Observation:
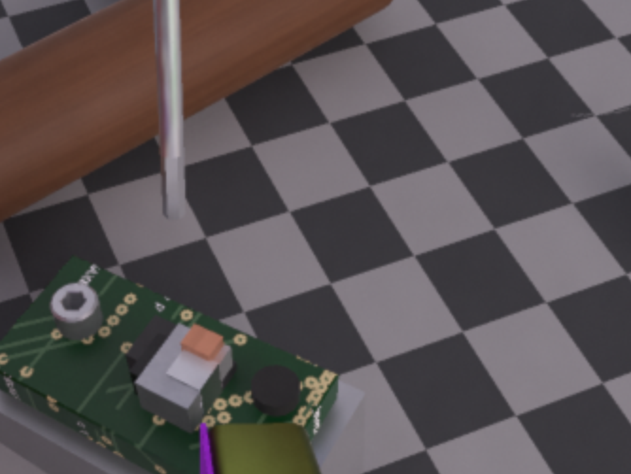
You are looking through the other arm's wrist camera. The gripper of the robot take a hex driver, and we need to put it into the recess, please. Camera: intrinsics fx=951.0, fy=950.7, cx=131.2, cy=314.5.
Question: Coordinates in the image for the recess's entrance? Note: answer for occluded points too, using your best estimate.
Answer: x=73, y=300

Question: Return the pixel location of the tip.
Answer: x=174, y=215

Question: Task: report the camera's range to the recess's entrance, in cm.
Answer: 13.6 cm

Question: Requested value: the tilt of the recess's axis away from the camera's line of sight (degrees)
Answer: 39°

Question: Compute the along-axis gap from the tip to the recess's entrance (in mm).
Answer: 5.3 mm

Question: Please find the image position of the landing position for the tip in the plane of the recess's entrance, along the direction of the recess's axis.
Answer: x=177, y=239

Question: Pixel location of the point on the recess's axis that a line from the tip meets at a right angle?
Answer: x=66, y=277

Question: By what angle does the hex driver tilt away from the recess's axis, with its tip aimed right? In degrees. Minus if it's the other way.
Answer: -7

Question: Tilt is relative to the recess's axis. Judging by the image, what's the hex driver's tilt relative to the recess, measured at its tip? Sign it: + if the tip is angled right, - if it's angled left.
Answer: -7°

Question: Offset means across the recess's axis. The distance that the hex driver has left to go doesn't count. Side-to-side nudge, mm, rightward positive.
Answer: -16.8 mm

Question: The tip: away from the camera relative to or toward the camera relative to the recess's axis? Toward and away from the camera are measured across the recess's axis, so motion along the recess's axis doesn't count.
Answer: Away

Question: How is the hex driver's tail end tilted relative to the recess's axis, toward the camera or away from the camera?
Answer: Away
